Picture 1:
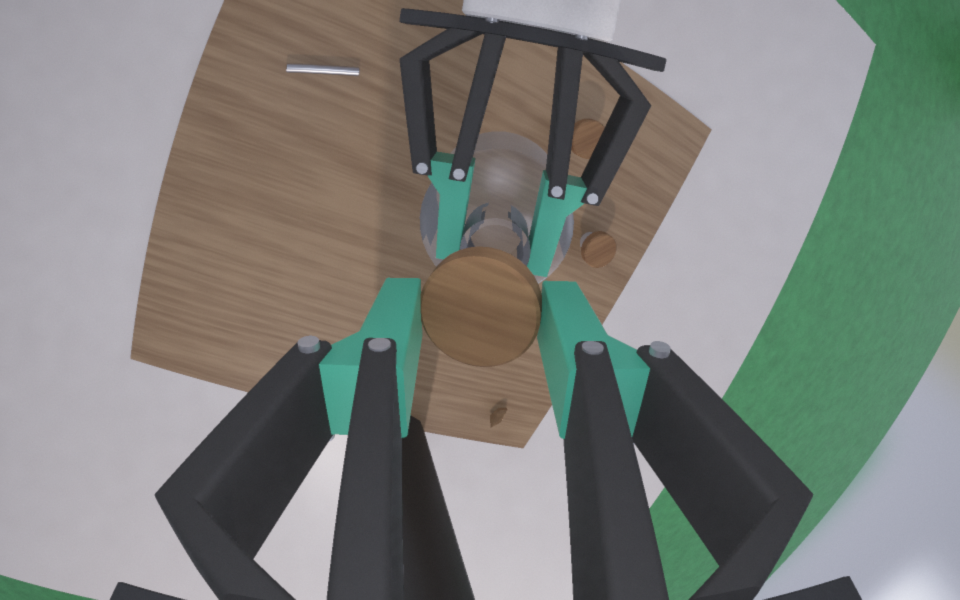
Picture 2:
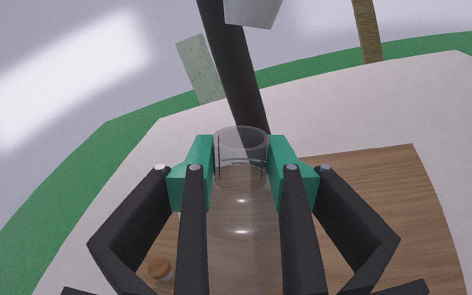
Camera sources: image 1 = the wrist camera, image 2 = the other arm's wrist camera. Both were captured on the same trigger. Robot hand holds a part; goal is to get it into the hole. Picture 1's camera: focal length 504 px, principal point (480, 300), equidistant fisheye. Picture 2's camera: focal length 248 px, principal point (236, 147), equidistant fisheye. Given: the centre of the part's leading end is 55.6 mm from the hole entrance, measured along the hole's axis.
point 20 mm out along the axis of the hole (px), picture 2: (241, 100)
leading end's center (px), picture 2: (248, 26)
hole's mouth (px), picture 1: (495, 251)
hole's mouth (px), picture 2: (241, 137)
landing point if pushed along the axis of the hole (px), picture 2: (245, 148)
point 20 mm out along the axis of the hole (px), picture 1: (493, 270)
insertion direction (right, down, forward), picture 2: [-0.01, 0.88, 0.48]

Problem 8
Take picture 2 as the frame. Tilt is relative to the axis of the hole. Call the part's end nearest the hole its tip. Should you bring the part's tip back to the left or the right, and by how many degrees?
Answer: The right, 8°

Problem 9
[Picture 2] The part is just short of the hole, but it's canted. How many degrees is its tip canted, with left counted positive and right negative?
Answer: +8°

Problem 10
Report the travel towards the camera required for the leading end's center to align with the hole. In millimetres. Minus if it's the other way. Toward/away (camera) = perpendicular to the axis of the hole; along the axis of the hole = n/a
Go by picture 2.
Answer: -12.2
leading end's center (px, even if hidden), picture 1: (492, 279)

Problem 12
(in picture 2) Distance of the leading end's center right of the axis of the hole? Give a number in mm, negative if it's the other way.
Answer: +2.2

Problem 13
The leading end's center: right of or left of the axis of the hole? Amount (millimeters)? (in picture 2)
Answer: right, 2.2 mm
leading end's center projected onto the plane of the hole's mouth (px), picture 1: (496, 224)
